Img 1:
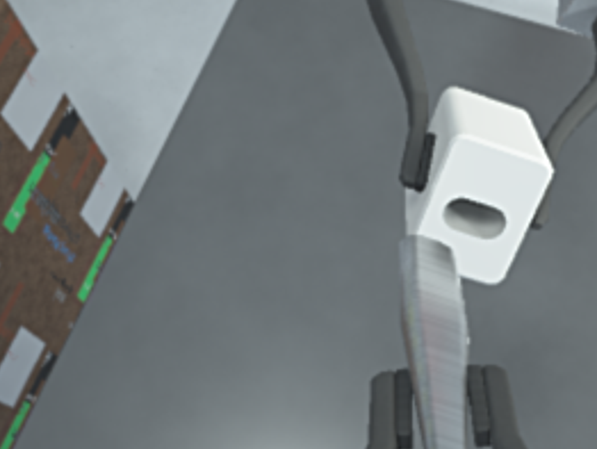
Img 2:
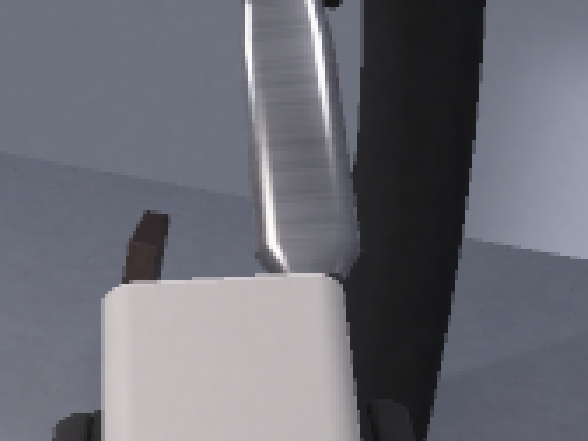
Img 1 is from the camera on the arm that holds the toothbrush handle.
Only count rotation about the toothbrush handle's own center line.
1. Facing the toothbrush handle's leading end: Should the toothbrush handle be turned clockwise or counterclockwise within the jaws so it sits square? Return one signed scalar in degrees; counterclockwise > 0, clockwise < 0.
-25
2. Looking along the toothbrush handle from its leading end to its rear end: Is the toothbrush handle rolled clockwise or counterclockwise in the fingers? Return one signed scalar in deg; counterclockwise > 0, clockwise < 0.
25
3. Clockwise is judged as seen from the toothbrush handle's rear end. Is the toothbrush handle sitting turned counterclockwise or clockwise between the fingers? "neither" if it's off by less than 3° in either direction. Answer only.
clockwise
